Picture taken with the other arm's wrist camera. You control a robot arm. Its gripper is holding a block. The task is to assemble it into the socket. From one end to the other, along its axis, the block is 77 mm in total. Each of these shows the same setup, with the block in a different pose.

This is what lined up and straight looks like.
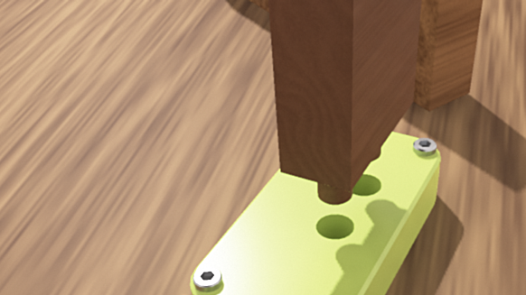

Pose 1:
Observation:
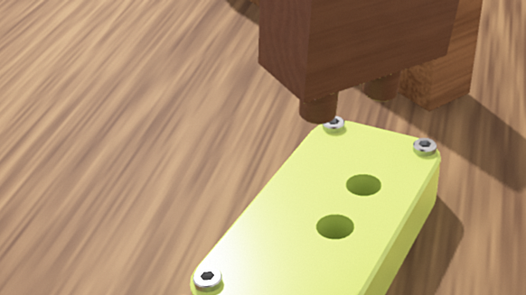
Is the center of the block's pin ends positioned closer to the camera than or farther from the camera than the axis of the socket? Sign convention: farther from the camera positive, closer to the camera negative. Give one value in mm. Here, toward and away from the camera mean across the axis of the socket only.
2.2
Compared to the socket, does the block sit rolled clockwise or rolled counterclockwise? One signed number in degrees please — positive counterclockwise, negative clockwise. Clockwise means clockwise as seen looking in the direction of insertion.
-29
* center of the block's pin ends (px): (349, 103)
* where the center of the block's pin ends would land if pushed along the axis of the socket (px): (348, 199)
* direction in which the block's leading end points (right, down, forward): [-0.09, 0.70, 0.71]

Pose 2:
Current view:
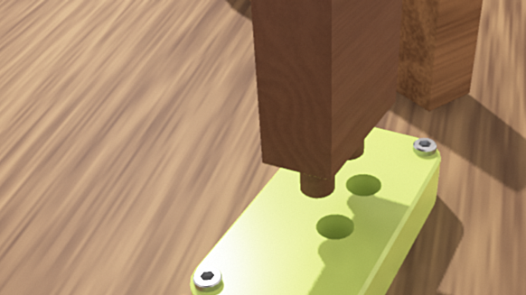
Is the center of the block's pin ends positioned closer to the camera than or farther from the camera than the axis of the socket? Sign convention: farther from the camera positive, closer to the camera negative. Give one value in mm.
1.9
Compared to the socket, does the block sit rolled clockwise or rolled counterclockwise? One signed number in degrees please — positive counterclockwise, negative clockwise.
0
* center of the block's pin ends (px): (333, 170)
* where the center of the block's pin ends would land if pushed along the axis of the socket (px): (333, 200)
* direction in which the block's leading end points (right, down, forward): [0.00, 0.77, 0.63]

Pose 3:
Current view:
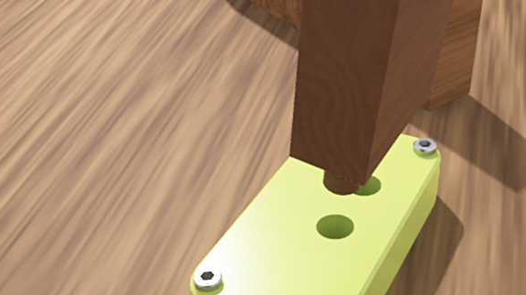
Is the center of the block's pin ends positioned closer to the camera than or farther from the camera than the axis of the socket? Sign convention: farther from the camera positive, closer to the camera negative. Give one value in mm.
-6.1
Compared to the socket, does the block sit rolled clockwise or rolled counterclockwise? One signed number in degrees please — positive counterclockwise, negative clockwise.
-1
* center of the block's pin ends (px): (357, 162)
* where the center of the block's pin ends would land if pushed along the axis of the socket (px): (356, 220)
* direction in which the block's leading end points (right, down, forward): [-0.11, 0.69, 0.72]

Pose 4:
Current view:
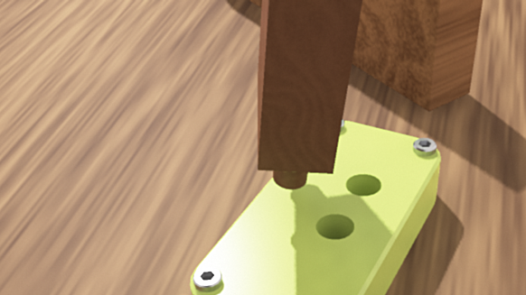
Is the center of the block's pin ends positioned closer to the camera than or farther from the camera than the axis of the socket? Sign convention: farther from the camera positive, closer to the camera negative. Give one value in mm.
7.3
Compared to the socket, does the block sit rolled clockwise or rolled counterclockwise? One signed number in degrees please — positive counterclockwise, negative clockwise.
29
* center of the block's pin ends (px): (288, 156)
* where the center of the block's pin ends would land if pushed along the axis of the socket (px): (290, 188)
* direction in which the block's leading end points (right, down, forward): [-0.12, 0.69, 0.71]

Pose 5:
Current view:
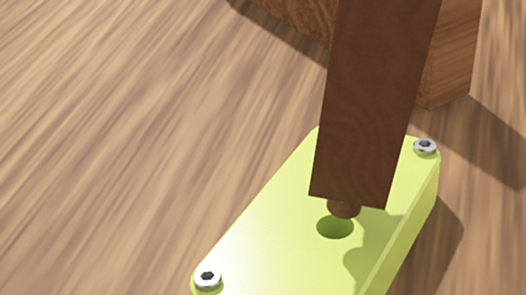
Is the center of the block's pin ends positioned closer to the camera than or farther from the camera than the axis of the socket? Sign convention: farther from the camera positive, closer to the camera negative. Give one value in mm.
-1.9
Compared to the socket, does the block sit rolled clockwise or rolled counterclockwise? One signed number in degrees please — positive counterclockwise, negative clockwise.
18
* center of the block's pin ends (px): (347, 183)
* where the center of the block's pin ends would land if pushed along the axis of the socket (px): (346, 209)
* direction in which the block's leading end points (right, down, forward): [-0.14, 0.68, 0.72]

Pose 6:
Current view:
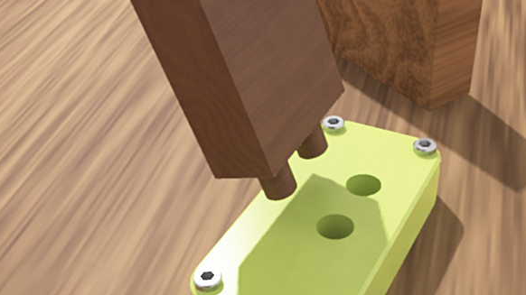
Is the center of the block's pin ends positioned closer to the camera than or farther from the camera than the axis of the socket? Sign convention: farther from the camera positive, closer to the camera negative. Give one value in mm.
5.8
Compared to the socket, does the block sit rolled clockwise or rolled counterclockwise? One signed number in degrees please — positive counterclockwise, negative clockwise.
0
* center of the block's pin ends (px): (298, 171)
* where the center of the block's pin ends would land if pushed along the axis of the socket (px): (299, 191)
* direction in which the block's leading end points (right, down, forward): [0.30, 0.78, 0.55]

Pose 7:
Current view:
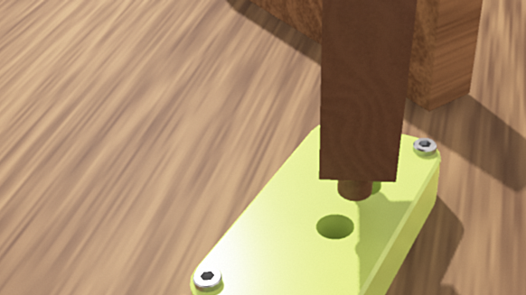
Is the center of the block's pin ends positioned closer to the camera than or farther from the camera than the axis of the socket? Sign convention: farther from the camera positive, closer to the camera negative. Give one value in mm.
2.7
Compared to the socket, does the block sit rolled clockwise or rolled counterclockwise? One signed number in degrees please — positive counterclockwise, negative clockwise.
23
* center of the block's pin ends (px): (354, 169)
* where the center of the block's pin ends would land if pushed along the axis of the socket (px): (353, 198)
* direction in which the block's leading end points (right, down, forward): [-0.03, 0.73, 0.68]
